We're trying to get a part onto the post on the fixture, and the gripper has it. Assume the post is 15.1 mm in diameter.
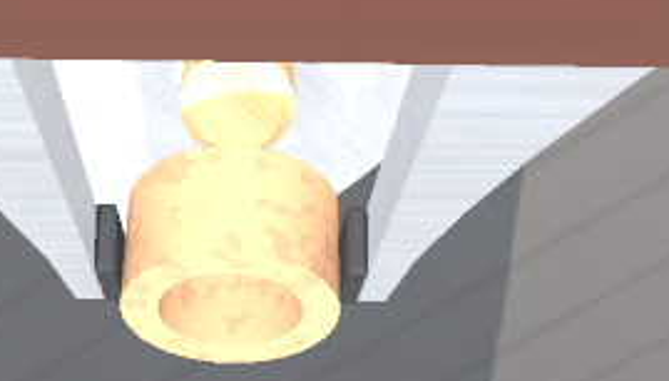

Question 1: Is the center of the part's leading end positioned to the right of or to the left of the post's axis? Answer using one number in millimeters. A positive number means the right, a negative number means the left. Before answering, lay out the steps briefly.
Leading end at (233, 206), post at (236, 111)
Gap along the axis ≈ 23.7 mm
Pushed straight on, it lands at (237, 111)
Its miss has a component of 0.4 px to the right
Scale that way ≈ 7.76 px/mm
Offset = 0.4 / 7.76 = 0.1 mm
=> +0.1
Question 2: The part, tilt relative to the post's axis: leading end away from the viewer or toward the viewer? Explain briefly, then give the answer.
Leading end at (233, 206)
10 mm back along its center line: (231, 280)
If it were straight, that would be at (231, 253)
The difference has a component of 31.8 px away from the viewer
At about 7.61 px/mm, that's 31.8 / 7.61 = 4.2 mm
Its back end leans asin(4.2 / 10) = 25° that way, so its leading end points toward the viewer
=> Toward
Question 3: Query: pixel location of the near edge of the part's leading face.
(236, 143)
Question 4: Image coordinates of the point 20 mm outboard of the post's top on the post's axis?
(233, 189)
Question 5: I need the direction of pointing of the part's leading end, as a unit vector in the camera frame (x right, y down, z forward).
[0.01, -0.85, 0.53]
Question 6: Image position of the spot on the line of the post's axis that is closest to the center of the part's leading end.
(233, 206)
